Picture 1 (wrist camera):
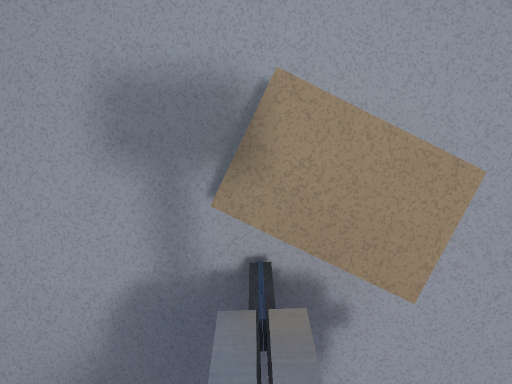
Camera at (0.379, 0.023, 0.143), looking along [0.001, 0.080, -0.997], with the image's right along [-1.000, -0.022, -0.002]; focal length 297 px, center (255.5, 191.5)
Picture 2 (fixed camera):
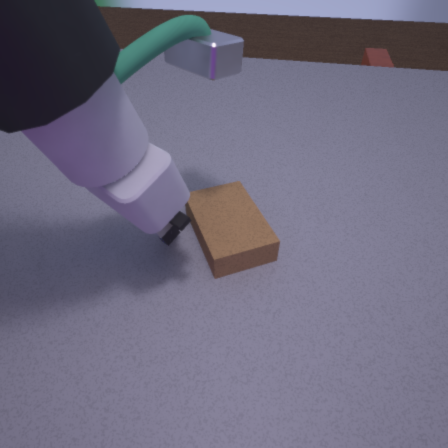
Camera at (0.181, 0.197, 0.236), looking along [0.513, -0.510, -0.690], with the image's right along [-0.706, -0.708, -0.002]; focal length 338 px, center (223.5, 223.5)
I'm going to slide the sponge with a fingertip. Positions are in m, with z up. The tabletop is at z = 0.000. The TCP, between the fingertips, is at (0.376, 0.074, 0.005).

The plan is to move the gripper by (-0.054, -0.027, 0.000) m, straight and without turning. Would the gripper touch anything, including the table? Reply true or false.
true
